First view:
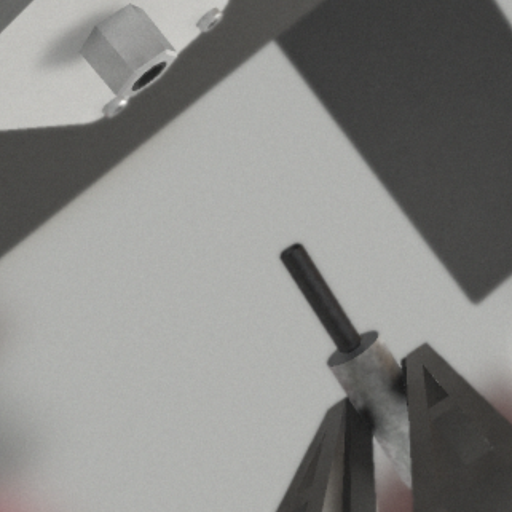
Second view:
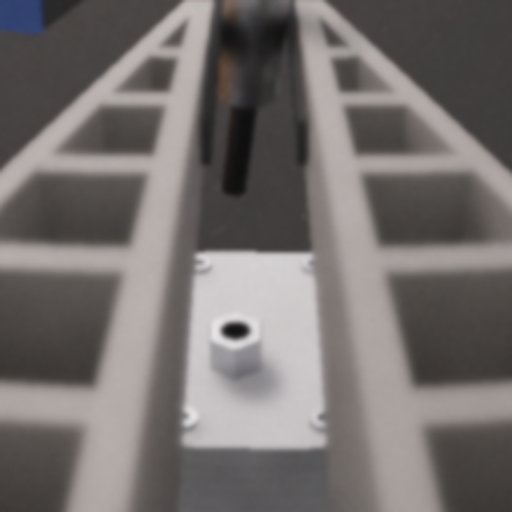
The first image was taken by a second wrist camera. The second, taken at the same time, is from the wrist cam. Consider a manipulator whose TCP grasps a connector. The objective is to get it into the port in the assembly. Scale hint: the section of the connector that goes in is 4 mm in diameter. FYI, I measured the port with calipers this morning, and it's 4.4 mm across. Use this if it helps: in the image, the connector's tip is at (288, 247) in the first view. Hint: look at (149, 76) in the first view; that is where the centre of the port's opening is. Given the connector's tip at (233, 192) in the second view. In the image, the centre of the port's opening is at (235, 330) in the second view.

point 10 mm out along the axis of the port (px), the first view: (199, 136)
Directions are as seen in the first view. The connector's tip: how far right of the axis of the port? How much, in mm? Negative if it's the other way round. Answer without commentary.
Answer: -0.2
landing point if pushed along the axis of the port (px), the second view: (235, 333)
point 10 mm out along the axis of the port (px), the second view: (234, 286)
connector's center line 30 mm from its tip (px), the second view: (255, 19)
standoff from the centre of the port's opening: 29.6 mm
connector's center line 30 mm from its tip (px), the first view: (392, 410)
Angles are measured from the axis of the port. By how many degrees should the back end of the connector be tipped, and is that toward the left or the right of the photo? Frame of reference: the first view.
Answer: 7°, toward the right.
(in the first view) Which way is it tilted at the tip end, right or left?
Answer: right
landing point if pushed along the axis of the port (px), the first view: (147, 75)
